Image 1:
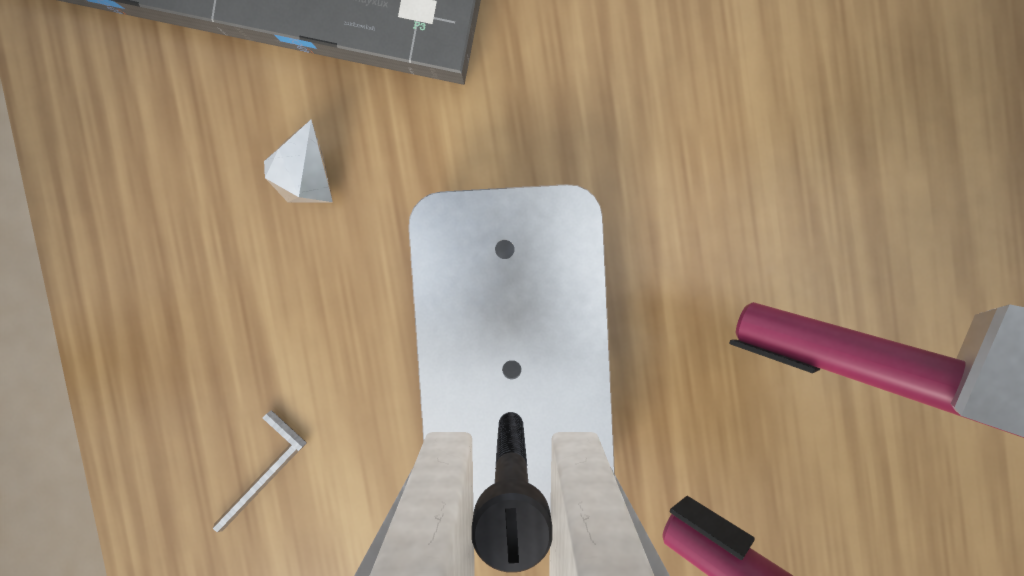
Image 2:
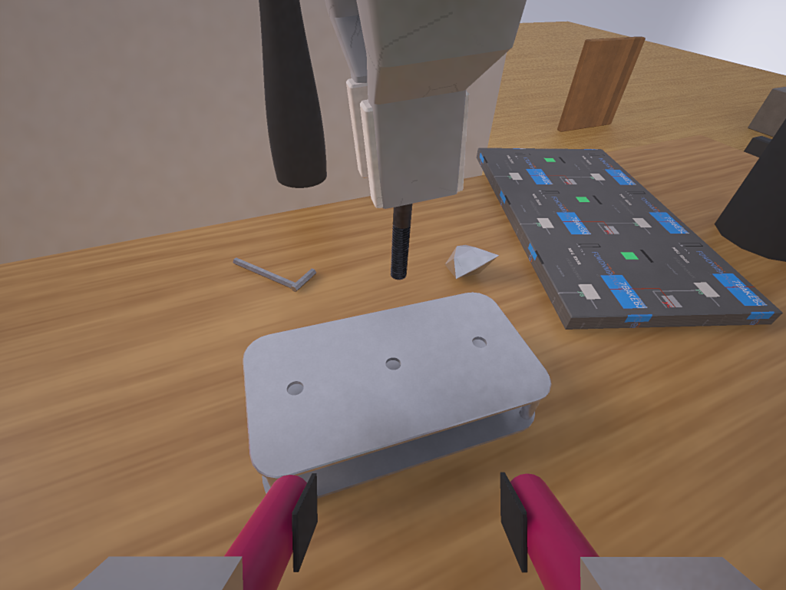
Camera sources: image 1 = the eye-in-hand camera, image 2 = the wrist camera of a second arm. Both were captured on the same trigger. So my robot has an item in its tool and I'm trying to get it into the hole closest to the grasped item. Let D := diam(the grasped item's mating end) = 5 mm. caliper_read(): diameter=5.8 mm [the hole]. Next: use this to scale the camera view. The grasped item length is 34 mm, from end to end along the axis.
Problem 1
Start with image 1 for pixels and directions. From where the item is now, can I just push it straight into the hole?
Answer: Yes. It's lined up and straight, so push it straight in.
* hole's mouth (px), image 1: [511, 369]
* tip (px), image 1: [510, 423]
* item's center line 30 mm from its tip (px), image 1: [511, 514]
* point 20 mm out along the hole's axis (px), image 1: [511, 389]
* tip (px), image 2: [398, 275]
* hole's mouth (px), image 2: [393, 363]
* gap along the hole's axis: 42.9 mm
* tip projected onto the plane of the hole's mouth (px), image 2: [393, 363]
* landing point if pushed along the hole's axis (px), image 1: [511, 369]
